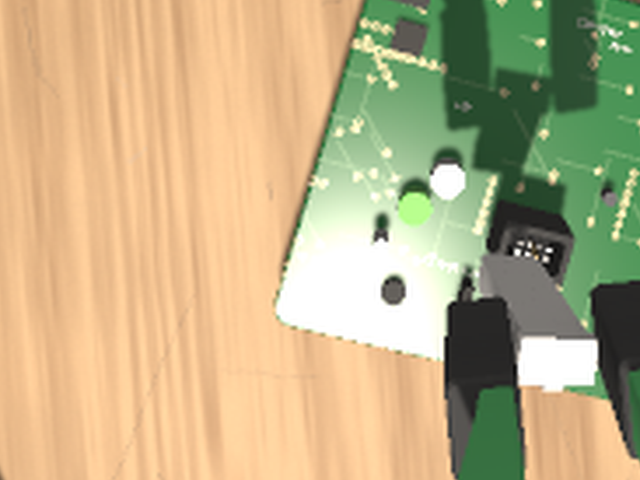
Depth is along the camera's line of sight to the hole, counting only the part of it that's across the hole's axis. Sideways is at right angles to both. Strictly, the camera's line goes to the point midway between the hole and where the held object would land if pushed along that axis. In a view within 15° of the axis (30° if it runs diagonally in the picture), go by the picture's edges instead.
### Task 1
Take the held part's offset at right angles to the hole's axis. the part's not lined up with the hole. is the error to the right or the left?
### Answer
to the left
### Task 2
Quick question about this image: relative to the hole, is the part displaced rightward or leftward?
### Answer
It's displaced leftward.
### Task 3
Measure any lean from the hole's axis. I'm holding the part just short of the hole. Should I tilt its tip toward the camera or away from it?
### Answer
Away from the camera.
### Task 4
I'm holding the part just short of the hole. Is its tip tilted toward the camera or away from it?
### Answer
Toward the camera.
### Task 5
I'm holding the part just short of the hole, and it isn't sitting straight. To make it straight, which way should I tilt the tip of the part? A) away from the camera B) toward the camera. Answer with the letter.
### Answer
A
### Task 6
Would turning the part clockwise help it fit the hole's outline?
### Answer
Yes.
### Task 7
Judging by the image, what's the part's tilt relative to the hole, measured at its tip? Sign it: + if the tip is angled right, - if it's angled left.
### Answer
-5.4°
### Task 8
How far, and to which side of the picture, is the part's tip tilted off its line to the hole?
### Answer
5.4° to the left
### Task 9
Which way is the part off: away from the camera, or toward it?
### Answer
toward
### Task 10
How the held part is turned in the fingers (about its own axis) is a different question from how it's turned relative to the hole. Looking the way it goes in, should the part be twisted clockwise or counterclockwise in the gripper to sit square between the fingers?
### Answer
It should be twisted counterclockwise in the gripper.
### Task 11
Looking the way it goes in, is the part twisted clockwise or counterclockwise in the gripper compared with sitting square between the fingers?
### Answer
It's twisted clockwise in the gripper.
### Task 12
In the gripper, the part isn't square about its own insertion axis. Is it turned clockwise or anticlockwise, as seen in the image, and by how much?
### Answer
clockwise, 13.5°
